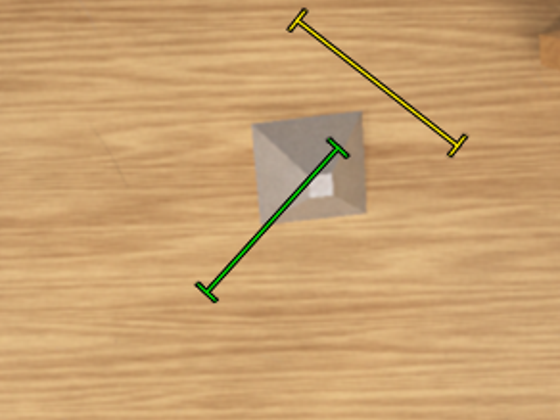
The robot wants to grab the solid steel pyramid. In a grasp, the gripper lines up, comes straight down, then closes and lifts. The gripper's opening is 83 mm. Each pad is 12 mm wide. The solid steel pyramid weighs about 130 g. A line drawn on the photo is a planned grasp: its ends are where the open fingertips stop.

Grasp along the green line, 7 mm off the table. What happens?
A finger hits the solid steel pyramid on the way in.
